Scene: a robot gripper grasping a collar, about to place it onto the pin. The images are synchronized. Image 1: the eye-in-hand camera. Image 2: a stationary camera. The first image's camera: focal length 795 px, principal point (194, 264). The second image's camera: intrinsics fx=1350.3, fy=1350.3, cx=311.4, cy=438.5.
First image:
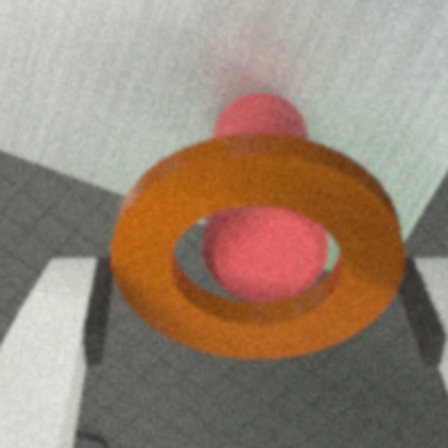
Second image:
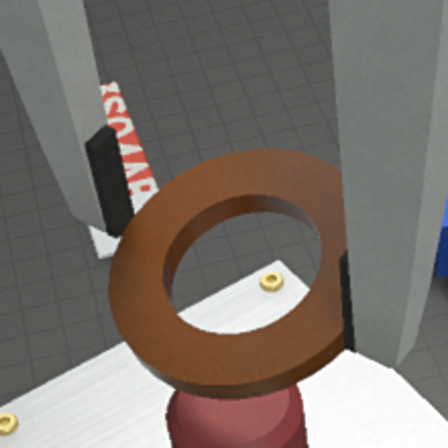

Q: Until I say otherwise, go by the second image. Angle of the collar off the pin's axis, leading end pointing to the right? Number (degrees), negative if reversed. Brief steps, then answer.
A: Leading end at (249, 279)
10 mm back along its center line: (229, 239)
If it were straight, that would be at (241, 226)
The difference has a component of 13.3 px to the left
At about 7.2 px/mm, that's 13.3 / 7.2 = 1.8 mm
Its rear end leans asin(1.8 / 10) = 10° that way, so its leading end points to the right
So: 10
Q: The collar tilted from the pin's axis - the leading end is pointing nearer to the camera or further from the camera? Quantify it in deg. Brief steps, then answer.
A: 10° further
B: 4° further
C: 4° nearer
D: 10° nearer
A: Leading end at (249, 279)
10 mm back along its center line: (229, 239)
If it were straight, that would be at (241, 226)
The difference has a component of 8.8 px nearer to the camera
At about 4.79 px/mm, that's 8.8 / 4.79 = 1.8 mm
Its rear end leans asin(1.8 / 10) = 10° that way, so its leading end points further from the camera
So: A
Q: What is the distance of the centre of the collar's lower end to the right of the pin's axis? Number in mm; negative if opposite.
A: 5.5
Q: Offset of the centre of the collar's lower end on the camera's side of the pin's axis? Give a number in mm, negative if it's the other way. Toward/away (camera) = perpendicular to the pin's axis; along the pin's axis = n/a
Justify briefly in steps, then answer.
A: The second image: leading end at (249, 279), pin at (232, 401)
The first image: leading end at (255, 247), pin at (265, 256)
Let g be the gap along the axis, d the offset away from the second image's camera, and s the offset to the right in the second image
s ≈ 5.5 mm
In the second image it looks 17.0 mm out along the axis: 0.67 g + 0.74 d - 0.02 s = 17.0
In the first image it looks -1.3 mm out along the axis: 0.5 g - 0.68 d - 0.54 s = -1.3
Solving: g = 15.6 mm, d = 9.0 mm
So: -9.0
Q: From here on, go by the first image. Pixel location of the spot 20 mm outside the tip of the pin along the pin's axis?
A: (268, 326)
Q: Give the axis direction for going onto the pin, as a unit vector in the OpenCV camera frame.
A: [0.05, -0.51, 0.86]
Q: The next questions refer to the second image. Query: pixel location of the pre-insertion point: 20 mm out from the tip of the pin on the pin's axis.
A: (214, 306)
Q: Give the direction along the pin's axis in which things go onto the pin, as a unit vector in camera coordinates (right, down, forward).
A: [0.08, 0.64, 0.77]
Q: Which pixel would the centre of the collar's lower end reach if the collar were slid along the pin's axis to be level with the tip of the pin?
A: (260, 352)
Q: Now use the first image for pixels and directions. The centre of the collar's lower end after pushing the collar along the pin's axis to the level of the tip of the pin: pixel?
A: (254, 199)
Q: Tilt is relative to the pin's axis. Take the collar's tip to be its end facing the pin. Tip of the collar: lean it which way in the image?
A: Left
